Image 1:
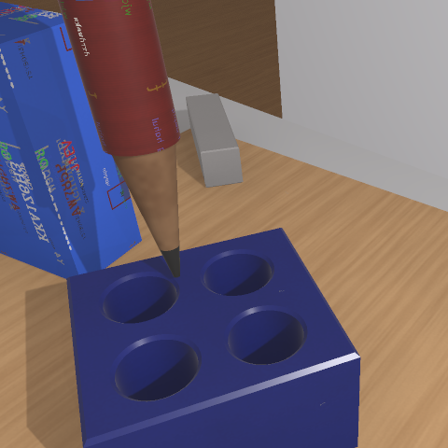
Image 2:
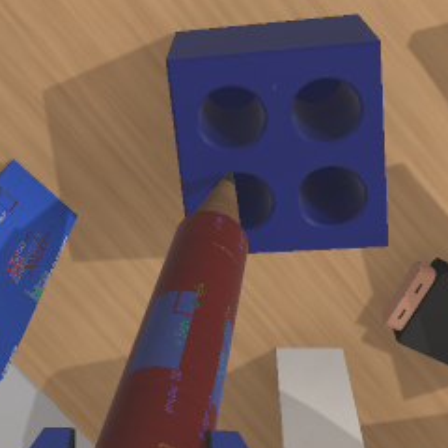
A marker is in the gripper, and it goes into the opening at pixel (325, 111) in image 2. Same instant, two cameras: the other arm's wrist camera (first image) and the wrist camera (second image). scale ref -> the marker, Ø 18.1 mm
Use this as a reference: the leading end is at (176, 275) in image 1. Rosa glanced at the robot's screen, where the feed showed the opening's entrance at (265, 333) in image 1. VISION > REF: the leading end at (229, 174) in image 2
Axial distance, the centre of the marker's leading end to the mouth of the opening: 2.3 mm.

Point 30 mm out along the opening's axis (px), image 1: (255, 237)
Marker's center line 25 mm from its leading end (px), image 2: (218, 215)
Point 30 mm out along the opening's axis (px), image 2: (340, 151)
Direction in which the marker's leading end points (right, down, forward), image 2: [0.22, -0.30, 0.93]
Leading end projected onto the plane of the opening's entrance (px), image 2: (229, 171)
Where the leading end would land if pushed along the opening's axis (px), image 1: (178, 282)

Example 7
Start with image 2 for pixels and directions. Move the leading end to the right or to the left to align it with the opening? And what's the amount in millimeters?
30 mm right

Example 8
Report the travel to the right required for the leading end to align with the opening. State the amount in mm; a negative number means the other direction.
30

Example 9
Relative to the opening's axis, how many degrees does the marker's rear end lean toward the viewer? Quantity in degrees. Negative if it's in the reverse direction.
-1

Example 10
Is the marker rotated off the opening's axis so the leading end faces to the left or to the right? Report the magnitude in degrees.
7° right

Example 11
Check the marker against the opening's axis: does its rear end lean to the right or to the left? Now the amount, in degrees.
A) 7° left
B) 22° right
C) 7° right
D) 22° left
A

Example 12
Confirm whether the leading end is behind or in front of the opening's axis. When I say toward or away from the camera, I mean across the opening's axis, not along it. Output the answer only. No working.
Behind

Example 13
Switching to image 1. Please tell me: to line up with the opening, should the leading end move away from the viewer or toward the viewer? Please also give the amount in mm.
26 mm toward

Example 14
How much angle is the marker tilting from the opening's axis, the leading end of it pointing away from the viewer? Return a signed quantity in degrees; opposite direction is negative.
-6

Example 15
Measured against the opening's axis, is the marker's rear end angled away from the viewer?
Yes

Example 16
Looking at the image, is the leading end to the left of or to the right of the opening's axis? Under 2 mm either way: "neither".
Left
